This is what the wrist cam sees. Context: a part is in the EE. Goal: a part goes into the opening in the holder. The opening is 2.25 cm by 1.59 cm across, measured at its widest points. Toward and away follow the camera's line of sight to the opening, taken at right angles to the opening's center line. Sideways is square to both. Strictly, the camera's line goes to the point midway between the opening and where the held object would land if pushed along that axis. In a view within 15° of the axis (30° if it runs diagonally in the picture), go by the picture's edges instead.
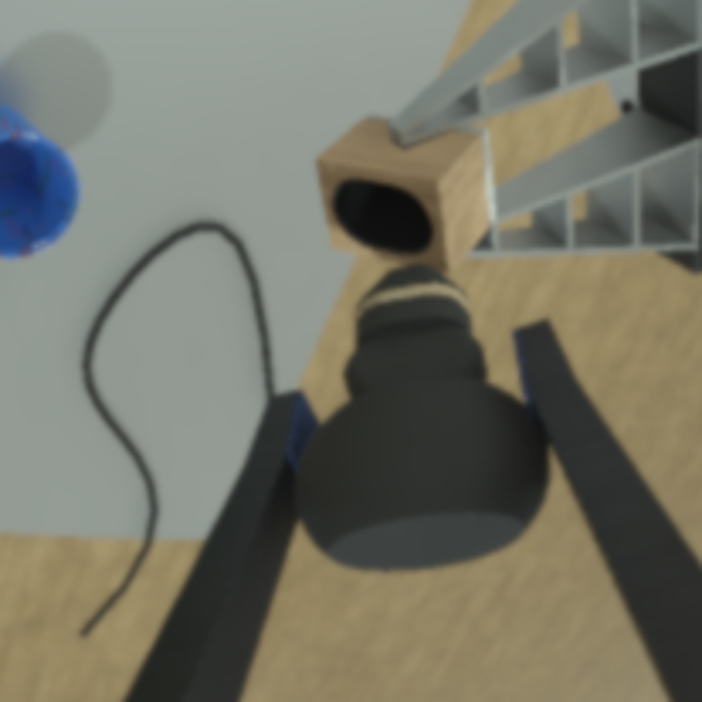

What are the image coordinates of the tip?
(410, 281)
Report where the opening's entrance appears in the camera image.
(381, 217)
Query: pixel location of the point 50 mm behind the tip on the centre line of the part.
(421, 468)
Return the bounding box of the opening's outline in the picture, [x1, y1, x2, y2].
[334, 181, 430, 253]
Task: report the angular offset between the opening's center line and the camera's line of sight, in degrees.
46°
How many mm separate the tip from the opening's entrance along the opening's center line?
4.5 mm
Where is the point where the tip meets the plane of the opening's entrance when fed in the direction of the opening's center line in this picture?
(420, 269)
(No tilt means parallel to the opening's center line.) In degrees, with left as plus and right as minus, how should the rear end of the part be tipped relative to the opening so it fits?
+23°
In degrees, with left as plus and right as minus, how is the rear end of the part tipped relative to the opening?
-23°
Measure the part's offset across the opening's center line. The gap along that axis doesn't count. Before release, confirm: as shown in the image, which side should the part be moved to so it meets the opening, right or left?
Left
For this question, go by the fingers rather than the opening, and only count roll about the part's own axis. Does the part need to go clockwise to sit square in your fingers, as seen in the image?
No
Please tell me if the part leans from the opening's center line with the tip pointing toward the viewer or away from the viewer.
away
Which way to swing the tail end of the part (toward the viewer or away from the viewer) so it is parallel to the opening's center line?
away
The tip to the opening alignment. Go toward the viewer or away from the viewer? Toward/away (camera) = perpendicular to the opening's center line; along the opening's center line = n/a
toward
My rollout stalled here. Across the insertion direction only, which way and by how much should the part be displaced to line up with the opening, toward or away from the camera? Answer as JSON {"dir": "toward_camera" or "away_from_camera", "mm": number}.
{"dir": "toward_camera", "mm": 3.5}
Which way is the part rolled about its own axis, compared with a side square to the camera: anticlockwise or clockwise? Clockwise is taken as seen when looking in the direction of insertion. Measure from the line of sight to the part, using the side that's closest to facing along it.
anticlockwise
